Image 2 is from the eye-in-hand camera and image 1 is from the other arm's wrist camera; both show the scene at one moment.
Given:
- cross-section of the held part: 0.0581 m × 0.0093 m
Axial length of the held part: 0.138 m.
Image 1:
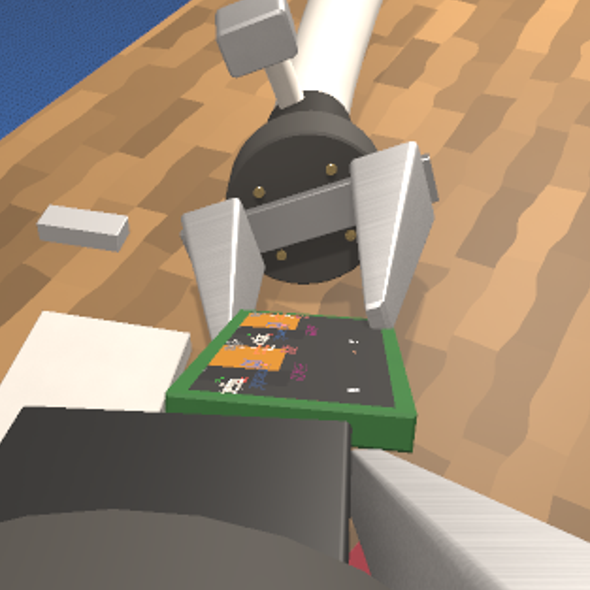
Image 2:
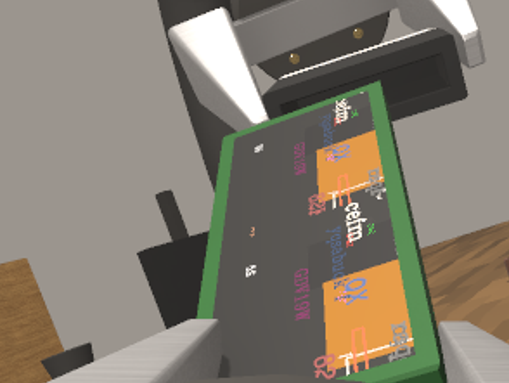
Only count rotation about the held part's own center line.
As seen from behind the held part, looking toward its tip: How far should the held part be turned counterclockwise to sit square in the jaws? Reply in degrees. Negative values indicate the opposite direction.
-20

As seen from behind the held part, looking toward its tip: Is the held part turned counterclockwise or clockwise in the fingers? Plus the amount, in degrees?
counterclockwise, 20°

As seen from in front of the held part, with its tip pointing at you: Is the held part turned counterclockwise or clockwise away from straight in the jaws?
clockwise

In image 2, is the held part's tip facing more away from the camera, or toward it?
away

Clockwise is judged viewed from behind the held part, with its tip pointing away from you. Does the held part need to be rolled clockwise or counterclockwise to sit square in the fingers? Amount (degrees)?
clockwise, 20°
